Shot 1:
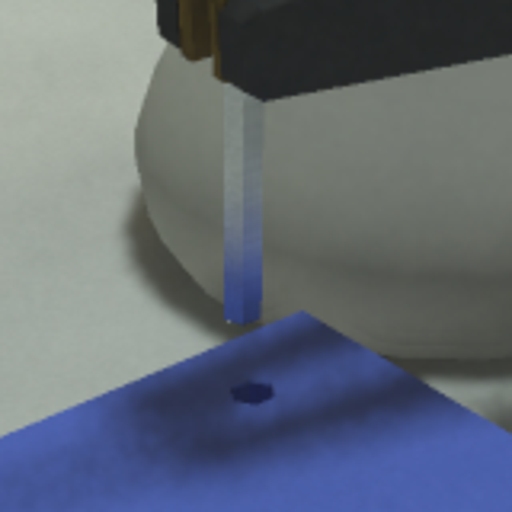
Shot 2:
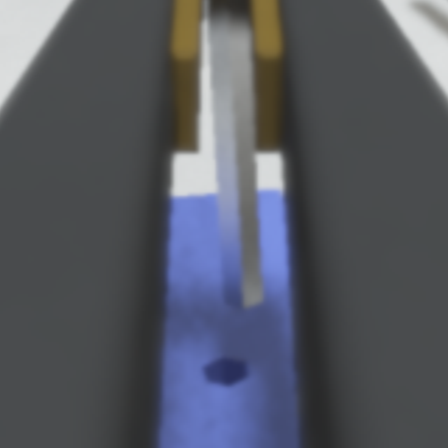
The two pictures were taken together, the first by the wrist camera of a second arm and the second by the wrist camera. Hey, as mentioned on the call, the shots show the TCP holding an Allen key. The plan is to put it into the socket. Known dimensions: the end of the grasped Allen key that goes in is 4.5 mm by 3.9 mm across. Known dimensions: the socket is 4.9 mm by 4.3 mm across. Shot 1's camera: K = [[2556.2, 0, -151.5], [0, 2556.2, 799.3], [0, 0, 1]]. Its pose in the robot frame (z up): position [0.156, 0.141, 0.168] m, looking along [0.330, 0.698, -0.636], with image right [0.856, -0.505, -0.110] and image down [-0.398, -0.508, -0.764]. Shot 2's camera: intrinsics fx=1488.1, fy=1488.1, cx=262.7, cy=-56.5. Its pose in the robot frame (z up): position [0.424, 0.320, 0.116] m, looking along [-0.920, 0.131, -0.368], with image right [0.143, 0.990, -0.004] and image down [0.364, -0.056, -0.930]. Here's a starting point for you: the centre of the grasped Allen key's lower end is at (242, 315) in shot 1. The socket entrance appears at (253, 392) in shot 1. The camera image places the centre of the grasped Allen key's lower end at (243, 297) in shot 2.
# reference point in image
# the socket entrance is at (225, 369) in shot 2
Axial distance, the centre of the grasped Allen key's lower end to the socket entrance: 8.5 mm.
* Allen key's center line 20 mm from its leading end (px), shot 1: (243, 143)
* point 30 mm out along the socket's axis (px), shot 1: (250, 132)
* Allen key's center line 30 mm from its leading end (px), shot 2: (228, 18)
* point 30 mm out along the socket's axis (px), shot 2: (221, 102)
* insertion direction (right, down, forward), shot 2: [0.00, 0.93, 0.37]
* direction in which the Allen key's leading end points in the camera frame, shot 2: [0.04, 0.93, 0.37]
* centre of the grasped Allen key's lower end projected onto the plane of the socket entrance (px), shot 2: (244, 369)
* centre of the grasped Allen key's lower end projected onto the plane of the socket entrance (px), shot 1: (243, 384)
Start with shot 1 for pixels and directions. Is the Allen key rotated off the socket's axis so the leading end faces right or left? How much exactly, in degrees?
left, 1°
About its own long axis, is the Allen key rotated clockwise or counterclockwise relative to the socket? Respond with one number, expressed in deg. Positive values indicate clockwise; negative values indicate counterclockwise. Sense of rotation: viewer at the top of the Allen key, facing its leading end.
7
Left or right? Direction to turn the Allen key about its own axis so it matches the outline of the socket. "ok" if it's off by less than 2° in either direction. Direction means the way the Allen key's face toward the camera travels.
right
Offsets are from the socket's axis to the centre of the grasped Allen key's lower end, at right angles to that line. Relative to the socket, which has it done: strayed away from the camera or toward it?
away
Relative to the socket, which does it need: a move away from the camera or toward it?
toward
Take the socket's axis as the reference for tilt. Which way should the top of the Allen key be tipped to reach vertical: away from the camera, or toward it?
away
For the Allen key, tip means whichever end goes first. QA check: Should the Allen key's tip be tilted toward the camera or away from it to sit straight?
The tip should be tilted 2° toward the camera.
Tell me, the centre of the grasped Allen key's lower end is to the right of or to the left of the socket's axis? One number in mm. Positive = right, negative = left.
-1.0
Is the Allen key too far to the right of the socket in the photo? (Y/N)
N
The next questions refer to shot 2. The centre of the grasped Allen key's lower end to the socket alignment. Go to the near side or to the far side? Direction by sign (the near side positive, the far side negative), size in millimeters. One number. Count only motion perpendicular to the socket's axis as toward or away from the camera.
0.1
